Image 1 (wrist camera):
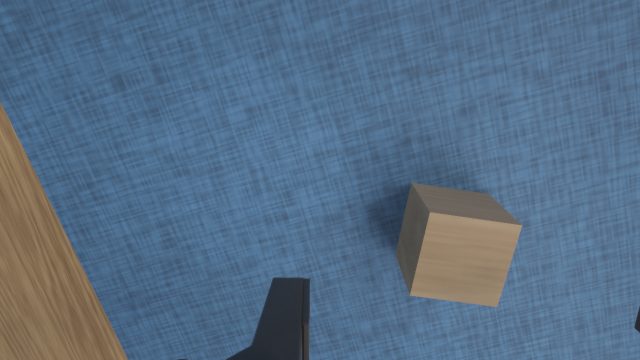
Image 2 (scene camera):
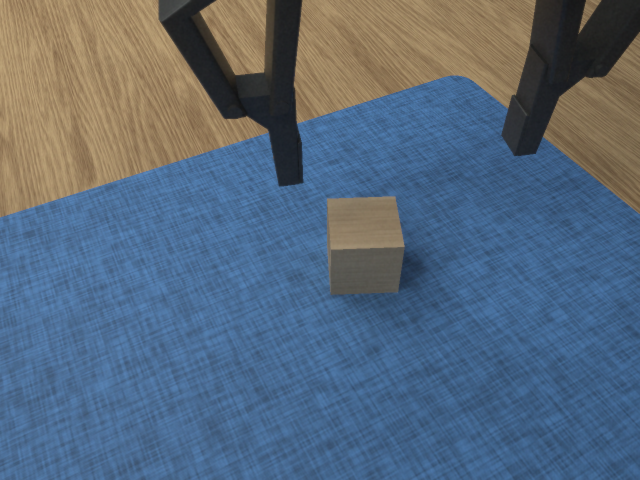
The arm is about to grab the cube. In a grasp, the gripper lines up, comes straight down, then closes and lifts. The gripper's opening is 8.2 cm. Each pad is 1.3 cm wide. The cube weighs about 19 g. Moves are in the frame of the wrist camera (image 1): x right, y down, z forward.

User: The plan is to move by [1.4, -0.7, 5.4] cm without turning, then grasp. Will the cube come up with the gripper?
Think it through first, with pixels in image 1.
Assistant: Open fingertips: [350, 242] and [575, 244]
Their height above the table: 2.1 cm
Way in: clear.
The fingers overlap it by 1.0 cm from their tips.
Width at the pads: 3.3 cm
Once gripped, the pads press on it about 5° from head-on.
Weight: about 19 g
Center of mass: [451, 241], 0.2 cm horizontally from the middle of where it's gripped
The pads can hold that.
Answer: Yes
